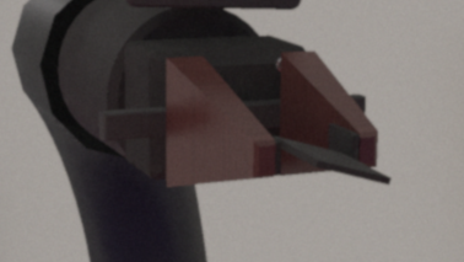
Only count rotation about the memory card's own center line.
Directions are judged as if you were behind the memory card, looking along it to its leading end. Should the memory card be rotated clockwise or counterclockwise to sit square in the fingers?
clockwise
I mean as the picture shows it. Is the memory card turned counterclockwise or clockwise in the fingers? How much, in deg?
clockwise, 17°
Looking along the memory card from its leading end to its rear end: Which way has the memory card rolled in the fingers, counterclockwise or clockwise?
clockwise
